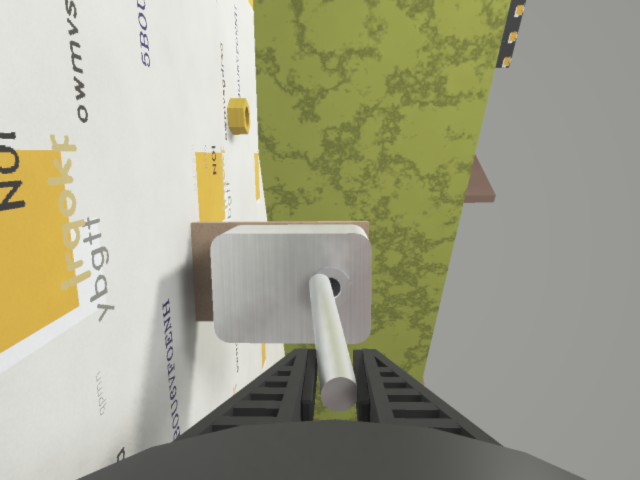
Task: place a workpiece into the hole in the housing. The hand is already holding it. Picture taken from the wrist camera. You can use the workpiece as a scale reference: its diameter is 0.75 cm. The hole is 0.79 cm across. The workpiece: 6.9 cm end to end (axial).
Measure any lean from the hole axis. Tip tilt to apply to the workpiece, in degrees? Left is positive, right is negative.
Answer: -5.3°
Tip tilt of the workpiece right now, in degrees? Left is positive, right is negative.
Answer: +5.3°
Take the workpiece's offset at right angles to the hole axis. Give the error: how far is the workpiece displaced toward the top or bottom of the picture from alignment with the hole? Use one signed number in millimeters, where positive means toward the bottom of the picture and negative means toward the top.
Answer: -4.9 mm
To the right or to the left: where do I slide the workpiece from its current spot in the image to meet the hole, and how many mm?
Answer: To the right, 3.7 mm
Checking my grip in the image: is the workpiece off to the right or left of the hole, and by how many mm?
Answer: Left, 3.7 mm
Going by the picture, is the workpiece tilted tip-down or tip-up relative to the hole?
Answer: tip-up
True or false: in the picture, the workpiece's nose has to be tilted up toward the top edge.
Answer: False
